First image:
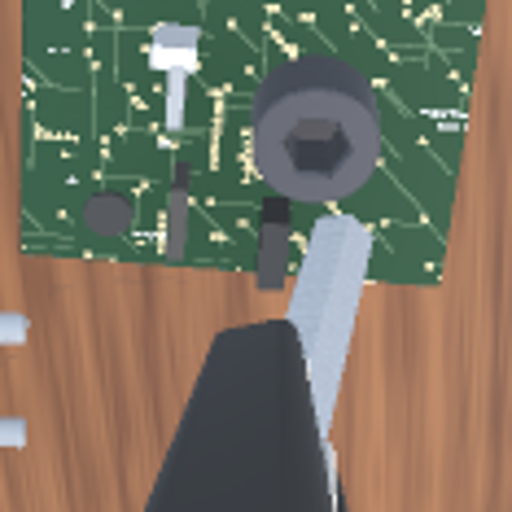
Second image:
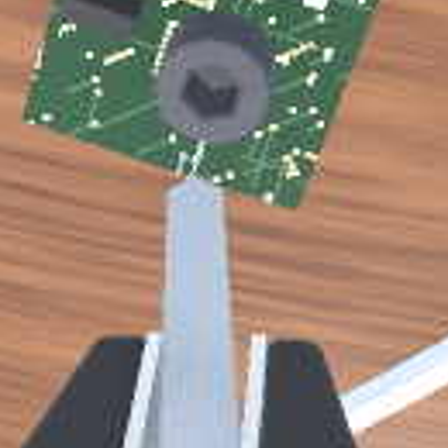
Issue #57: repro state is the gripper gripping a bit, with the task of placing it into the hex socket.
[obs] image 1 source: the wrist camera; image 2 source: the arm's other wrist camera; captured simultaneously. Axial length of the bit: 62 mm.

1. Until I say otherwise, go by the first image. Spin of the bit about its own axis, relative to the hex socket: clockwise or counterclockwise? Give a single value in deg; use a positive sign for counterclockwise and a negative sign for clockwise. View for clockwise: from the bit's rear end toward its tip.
19
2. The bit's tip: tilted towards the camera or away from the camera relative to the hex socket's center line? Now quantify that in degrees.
away, 6 degrees
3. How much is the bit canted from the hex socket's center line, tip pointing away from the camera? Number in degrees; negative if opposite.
6
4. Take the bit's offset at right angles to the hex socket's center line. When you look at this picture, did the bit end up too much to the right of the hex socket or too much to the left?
right
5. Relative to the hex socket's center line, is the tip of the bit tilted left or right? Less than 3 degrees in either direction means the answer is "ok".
right
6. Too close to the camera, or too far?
Too close.
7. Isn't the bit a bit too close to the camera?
Yes
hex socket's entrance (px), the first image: (315, 148)
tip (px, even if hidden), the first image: (340, 240)
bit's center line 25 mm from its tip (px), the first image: (312, 344)
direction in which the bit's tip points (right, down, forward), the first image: [0.15, -0.43, 0.89]
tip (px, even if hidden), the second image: (195, 202)
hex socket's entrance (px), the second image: (211, 93)
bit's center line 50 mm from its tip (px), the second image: (200, 426)
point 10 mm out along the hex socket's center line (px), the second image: (203, 126)
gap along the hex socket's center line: 25.6 mm
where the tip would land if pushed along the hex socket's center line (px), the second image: (218, 110)
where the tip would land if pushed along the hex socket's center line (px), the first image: (334, 138)
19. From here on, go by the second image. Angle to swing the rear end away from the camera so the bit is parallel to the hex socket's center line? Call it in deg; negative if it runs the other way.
8
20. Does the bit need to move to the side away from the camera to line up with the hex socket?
No
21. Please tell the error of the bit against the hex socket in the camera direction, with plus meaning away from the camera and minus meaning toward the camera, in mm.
+2.4 mm
